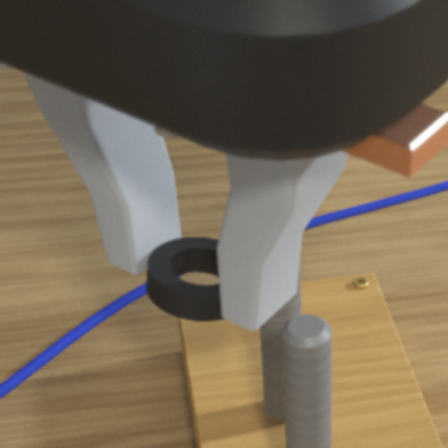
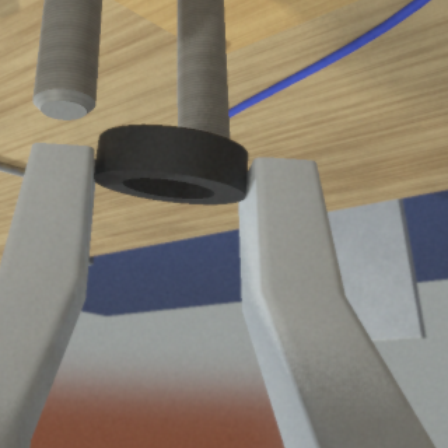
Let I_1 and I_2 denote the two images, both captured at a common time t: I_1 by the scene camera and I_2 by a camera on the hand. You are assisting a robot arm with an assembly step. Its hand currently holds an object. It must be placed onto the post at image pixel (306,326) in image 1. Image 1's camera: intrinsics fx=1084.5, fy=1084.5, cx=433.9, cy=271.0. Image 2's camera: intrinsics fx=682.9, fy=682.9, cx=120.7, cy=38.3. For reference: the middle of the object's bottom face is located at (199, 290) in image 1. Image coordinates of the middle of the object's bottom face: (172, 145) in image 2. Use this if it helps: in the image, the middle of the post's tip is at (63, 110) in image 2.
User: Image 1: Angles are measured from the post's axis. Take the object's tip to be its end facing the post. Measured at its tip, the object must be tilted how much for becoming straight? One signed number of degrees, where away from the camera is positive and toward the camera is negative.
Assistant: +3°
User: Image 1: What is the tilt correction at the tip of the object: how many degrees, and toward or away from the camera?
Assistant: 3° away from the camera
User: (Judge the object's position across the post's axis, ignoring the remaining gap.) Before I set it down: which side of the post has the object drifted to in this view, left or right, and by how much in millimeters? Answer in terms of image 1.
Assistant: Left, 21.3 millimeters
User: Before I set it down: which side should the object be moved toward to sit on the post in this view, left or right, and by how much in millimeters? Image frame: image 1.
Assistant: Right, 21.3 millimeters
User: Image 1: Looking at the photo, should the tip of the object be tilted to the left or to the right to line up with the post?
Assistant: To the right.
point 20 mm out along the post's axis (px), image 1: (305, 249)
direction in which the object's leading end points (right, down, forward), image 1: [-0.20, 0.82, 0.54]
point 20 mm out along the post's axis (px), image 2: (52, 232)
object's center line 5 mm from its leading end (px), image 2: (169, 181)
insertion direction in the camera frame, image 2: [0.04, -0.86, 0.51]
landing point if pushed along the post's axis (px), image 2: (172, 80)
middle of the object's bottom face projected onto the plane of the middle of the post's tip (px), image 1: (203, 329)
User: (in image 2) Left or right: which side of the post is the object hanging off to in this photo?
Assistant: right
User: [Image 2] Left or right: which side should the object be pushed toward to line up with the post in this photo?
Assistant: left
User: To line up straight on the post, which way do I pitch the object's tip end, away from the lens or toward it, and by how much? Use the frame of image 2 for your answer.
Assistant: Away from the lens, 8°
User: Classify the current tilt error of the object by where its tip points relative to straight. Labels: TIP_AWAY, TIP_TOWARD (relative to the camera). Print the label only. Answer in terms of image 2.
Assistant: TIP_TOWARD
